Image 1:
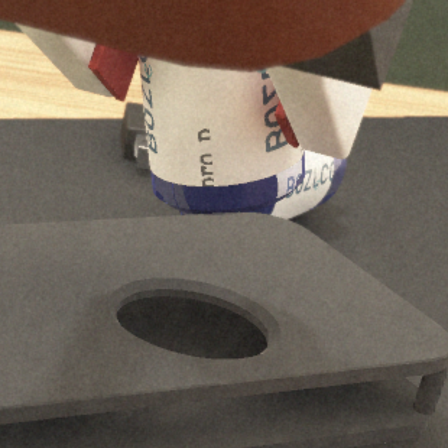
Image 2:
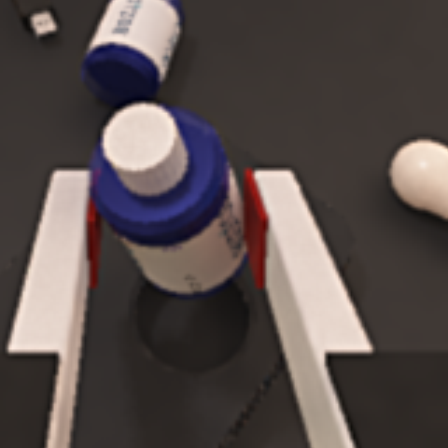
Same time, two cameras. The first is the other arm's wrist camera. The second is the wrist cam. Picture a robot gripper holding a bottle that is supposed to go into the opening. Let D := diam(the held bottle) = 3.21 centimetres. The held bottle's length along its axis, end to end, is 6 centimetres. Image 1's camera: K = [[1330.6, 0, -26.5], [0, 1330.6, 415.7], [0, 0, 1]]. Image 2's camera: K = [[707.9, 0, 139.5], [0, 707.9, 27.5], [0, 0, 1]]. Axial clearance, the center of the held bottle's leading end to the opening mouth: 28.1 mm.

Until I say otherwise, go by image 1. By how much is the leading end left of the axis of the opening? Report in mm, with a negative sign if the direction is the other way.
-1.0
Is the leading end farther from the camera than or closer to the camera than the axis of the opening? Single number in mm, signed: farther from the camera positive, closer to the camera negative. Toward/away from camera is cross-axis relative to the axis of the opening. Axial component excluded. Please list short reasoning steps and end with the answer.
Image 1: leading end at (228, 188), opening at (194, 316)
Image 2: leading end at (194, 242), opening at (192, 309)
Let g be the gap along the axis, d the offset away from image 1's camera, and s the offset to the right in image 1
s ≈ 1.0 mm
In image 1 it looks 28.2 mm out along the axis: 0.9 g + 0.43 d = 28.2
In image 2 it looks 17.3 mm out along the axis: 0.41 g + 0.84 d + 0.35 s = 17.3
Solving: g = 28.3 mm, d = 6.4 mm
=> +6.4
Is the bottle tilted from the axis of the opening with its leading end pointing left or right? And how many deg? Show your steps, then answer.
Leading end at (228, 188)
20 mm back along its center line: (221, 97)
If it were straight, that would be at (249, 97)
The difference has a component of 27.0 px left
At about 4.91 px/mm, that's 27.0 / 4.91 = 5.5 mm
Its top leans asin(5.5 / 20) = 16° that way, so its leading end points right
=> right, 16°
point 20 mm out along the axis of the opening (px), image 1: (213, 233)
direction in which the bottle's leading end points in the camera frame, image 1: [0.17, 0.85, 0.51]
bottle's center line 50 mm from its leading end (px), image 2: (150, 158)
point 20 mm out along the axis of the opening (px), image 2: (196, 278)
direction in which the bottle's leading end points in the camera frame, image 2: [0.25, 0.60, 0.76]
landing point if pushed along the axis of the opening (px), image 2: (189, 288)
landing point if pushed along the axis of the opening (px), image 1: (201, 305)
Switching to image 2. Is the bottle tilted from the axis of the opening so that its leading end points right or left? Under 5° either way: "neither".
right
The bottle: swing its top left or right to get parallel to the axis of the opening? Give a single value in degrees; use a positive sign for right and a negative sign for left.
+13
